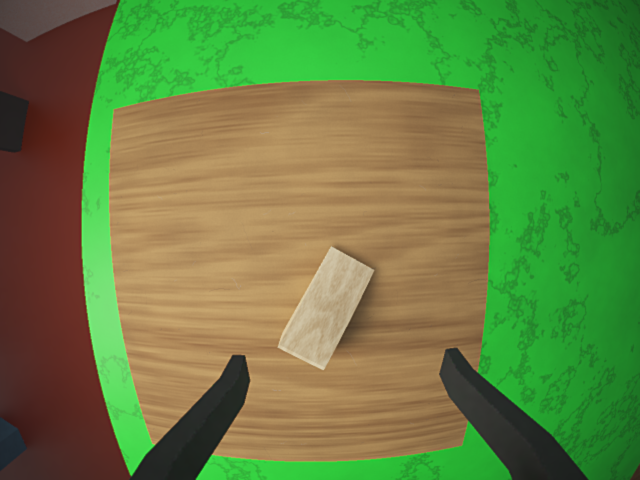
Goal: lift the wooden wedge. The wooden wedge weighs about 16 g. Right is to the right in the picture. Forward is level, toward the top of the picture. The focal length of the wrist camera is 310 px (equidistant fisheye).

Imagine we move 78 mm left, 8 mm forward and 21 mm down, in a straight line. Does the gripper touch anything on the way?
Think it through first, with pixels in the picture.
Path of the gripper's tip: (347, 369) to (194, 330)
Height above the table: 64 mm to 43 mm
Nothing is in the way.
Answer: No.

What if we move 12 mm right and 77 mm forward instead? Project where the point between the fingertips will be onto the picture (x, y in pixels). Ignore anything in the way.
(378, 191)

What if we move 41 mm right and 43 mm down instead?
(411, 332)

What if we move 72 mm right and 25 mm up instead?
(518, 380)

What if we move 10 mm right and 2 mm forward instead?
(370, 364)

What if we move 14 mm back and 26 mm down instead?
(342, 369)

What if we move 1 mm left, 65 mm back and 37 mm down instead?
(337, 428)

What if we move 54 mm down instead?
(340, 328)
